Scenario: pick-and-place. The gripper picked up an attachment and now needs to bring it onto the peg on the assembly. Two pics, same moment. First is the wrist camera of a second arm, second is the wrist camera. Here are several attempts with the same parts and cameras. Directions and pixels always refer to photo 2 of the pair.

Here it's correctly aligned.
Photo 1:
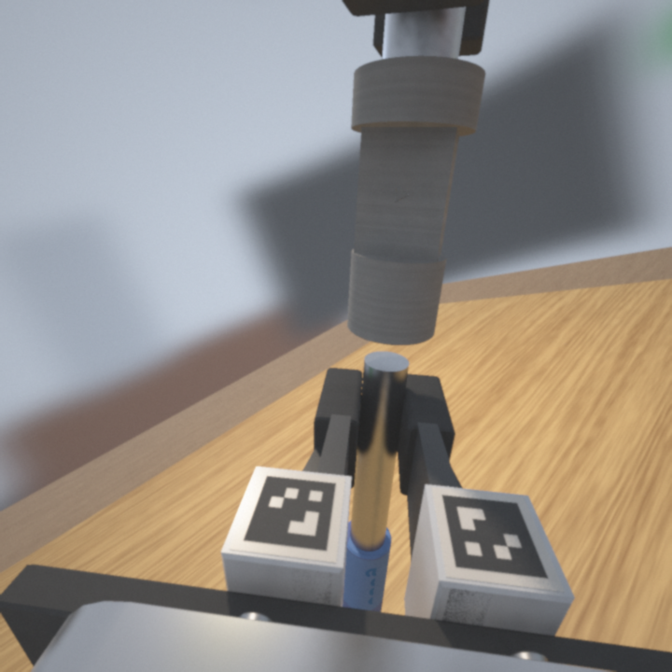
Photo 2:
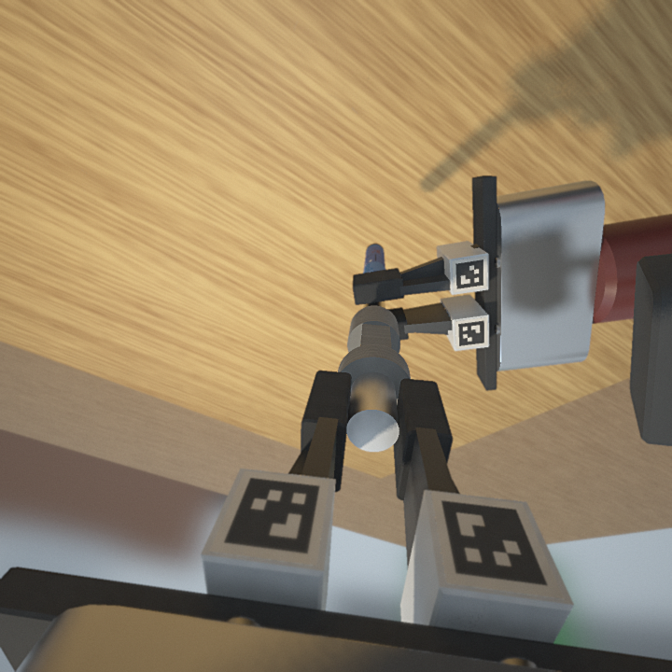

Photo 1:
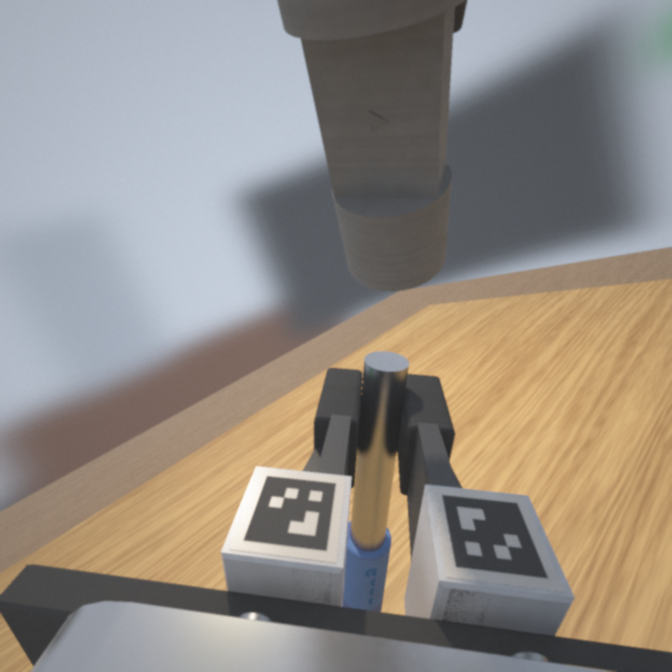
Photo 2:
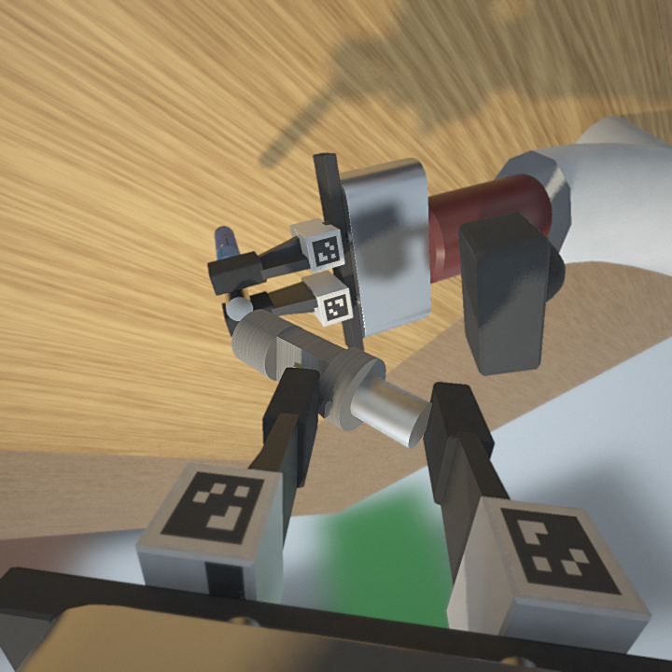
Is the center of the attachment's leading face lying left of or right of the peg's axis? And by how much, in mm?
3.3 mm right

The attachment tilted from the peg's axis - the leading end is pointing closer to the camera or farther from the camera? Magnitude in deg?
8.5 deg closer
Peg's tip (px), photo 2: [239, 309]
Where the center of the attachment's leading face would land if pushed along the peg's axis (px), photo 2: [247, 309]

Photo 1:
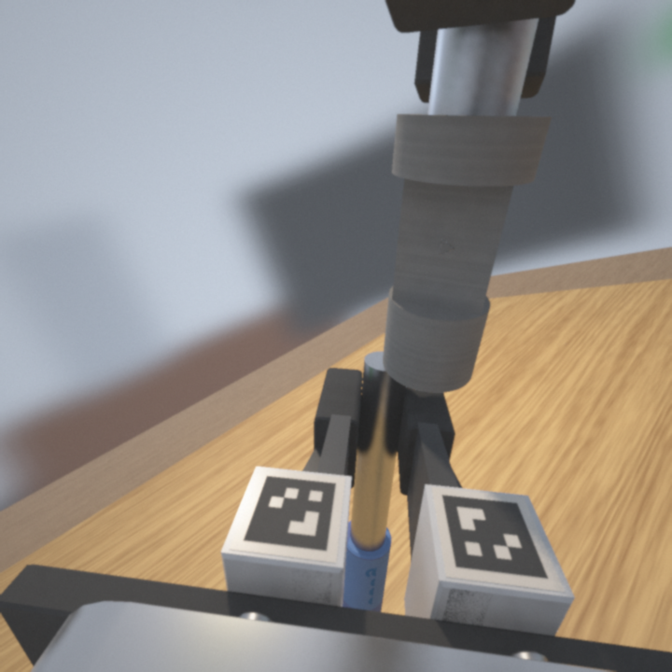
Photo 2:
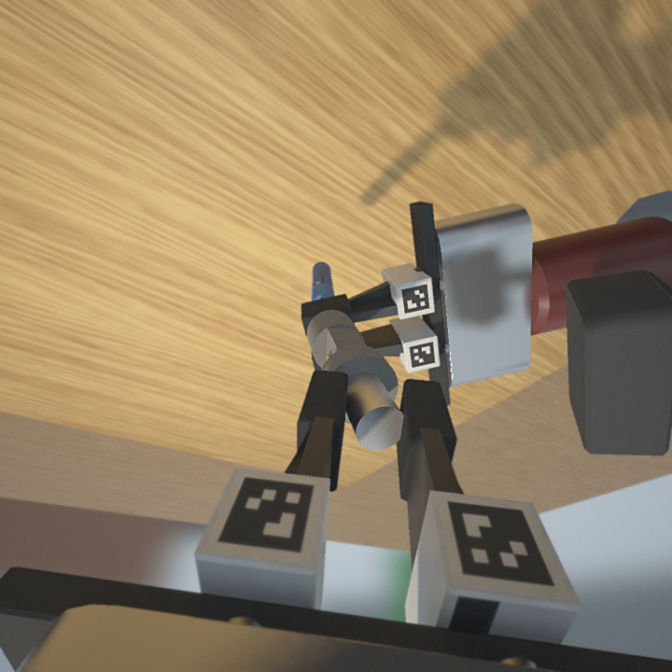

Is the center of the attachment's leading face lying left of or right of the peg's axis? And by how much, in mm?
2.6 mm right

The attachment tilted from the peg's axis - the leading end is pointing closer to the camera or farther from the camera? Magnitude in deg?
0.4 deg farther
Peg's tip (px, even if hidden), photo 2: [326, 350]
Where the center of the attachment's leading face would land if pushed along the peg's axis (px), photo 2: [330, 330]
